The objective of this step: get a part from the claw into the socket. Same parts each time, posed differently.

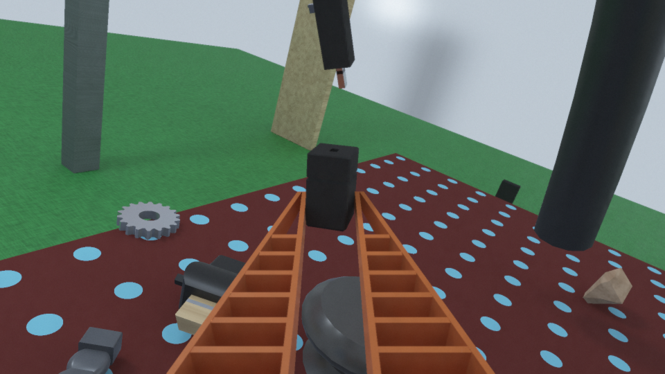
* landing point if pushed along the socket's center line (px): (339, 150)

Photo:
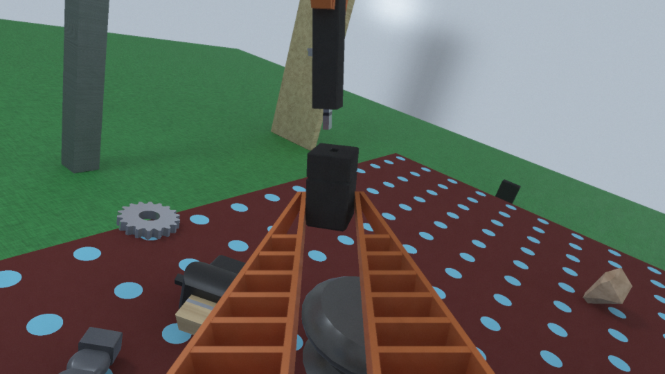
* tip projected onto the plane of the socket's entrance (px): (326, 148)

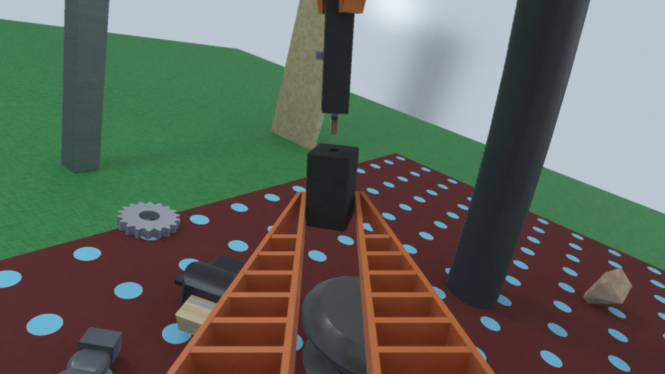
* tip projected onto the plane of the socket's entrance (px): (332, 150)

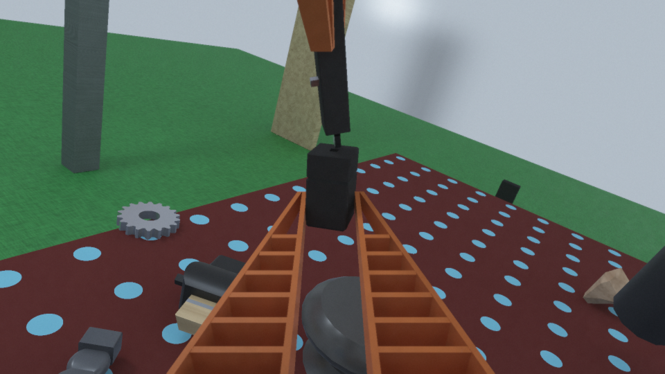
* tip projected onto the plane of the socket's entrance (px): (337, 147)

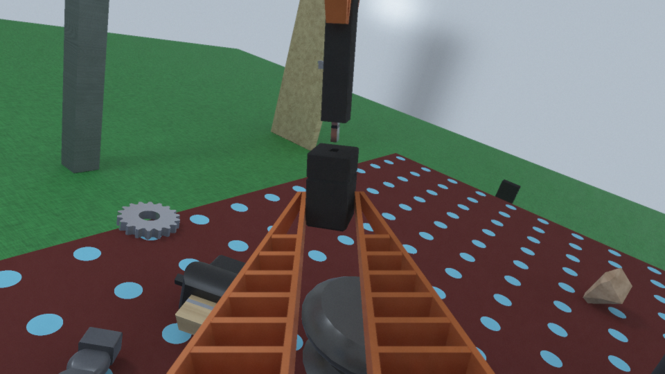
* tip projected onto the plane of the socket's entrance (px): (334, 149)

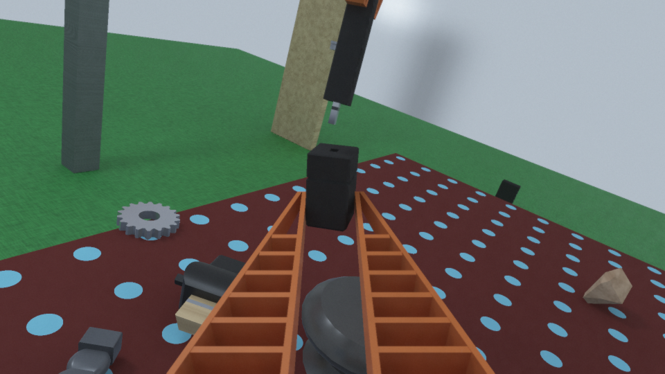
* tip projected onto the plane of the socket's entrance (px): (330, 149)

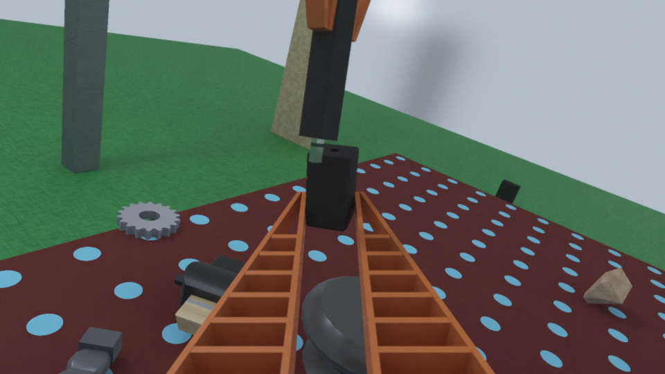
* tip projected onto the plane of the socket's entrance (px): (314, 163)

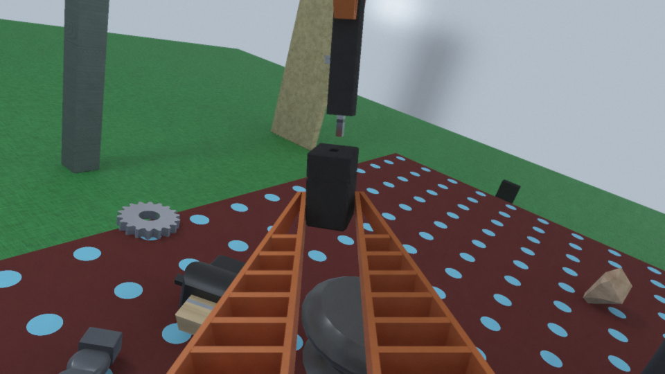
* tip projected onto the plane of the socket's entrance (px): (338, 150)
